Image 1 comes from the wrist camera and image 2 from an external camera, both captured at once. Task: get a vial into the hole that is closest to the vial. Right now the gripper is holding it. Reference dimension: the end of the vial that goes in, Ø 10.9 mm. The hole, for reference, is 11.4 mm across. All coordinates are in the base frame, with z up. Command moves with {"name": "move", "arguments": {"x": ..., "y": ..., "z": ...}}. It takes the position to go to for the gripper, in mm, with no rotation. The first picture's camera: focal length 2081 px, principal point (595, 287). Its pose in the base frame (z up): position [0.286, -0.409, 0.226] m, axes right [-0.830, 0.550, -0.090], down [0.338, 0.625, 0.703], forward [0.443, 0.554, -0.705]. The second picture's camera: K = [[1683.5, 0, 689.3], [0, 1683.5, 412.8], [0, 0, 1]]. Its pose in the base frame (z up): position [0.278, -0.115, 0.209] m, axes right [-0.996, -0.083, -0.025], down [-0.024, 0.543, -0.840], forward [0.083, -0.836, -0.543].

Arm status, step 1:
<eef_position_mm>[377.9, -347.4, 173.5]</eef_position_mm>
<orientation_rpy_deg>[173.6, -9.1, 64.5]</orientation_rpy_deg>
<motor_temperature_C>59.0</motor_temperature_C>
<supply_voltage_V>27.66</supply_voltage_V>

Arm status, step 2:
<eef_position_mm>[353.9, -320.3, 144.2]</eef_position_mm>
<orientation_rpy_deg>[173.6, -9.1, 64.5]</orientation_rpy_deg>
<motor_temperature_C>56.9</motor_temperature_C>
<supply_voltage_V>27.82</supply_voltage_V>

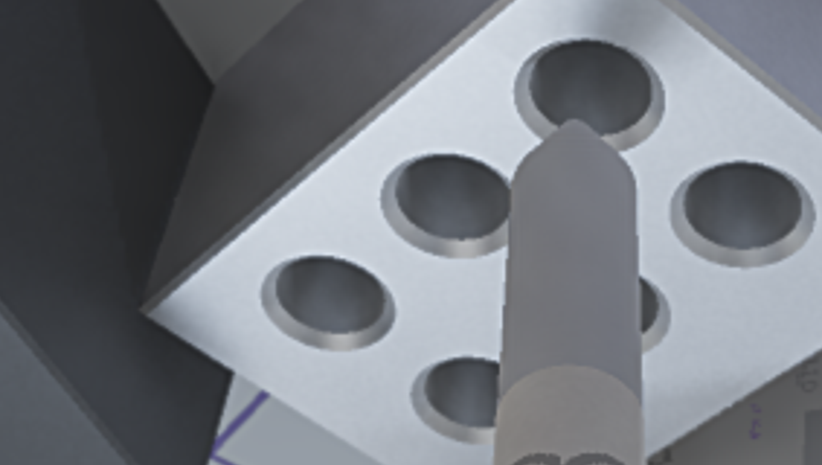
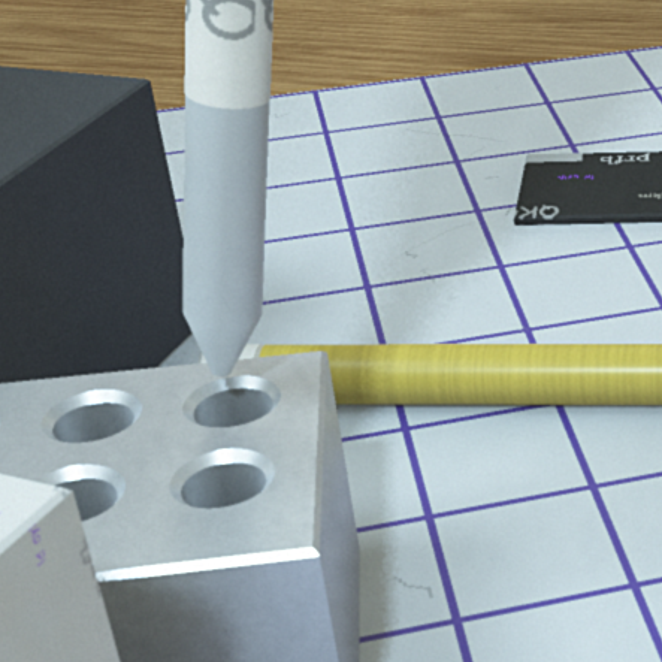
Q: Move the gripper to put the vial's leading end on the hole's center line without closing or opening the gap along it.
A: {"name": "move", "arguments": {"x": 353.1, "y": -319.9, "z": 144.2}}
